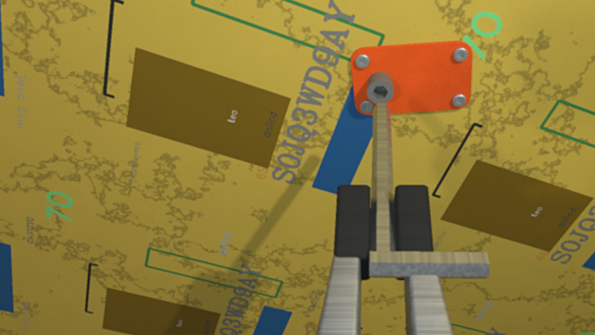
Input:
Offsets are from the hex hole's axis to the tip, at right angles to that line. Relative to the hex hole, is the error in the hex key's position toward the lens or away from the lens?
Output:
Toward the lens

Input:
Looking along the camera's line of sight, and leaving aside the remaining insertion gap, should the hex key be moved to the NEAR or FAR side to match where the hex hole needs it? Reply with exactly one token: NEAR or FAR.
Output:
FAR

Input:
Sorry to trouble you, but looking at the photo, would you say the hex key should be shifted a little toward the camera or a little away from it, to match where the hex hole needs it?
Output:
away

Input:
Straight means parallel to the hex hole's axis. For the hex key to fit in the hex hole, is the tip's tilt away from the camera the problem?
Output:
No

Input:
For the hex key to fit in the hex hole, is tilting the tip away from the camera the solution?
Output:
Yes

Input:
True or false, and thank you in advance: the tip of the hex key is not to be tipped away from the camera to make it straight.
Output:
False
